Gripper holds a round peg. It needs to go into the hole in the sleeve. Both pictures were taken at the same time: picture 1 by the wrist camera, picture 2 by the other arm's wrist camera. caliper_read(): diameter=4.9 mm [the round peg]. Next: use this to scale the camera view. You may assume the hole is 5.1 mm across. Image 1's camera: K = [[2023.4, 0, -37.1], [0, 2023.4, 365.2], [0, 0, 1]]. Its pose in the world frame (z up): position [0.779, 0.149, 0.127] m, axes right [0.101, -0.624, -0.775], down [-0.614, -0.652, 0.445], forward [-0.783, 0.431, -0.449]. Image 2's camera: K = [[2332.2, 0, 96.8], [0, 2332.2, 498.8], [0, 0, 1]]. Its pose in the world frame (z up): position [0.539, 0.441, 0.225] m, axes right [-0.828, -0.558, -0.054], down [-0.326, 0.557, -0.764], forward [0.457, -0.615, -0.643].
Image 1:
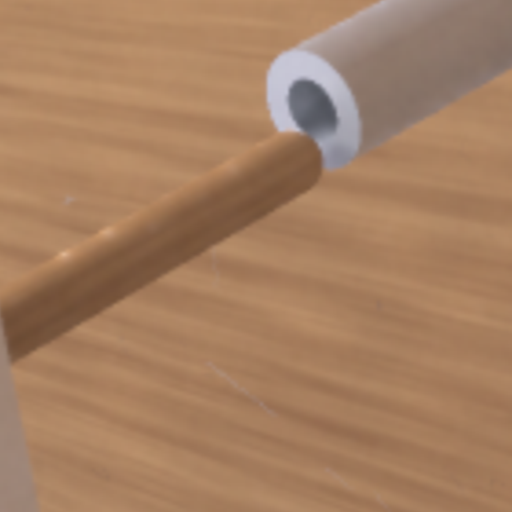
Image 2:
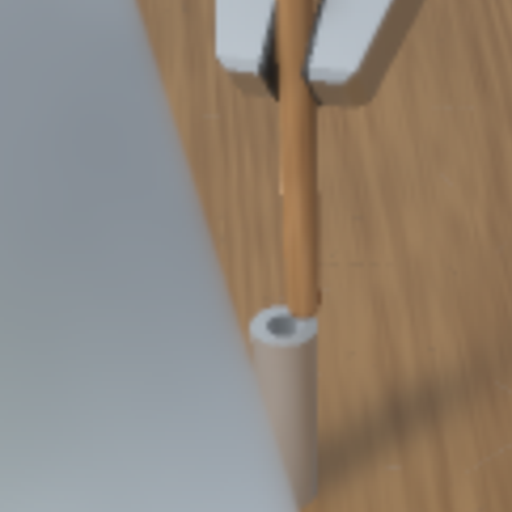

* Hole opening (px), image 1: (312, 110)
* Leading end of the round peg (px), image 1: (311, 151)
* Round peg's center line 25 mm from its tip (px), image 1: (68, 290)
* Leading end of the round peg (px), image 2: (303, 316)
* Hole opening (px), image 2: (284, 325)
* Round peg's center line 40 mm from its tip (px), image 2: (296, 59)
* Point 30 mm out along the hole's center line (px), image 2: (283, 142)
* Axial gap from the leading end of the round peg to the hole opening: 1.2 mm
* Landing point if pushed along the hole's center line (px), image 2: (303, 323)
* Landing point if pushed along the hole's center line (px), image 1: (322, 144)

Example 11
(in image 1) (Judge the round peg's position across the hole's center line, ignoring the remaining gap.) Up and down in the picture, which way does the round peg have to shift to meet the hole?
Up

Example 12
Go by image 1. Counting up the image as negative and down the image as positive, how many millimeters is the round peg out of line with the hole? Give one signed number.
+2.6 mm

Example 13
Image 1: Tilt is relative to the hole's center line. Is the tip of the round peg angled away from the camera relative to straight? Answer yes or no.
yes

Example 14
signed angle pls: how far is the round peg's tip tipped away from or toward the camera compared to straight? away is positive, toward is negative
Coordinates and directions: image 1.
+3°

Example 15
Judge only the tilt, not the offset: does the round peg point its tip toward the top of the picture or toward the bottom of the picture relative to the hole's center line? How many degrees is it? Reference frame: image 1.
0°

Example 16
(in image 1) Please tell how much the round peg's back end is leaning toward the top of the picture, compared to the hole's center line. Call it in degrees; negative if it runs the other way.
0
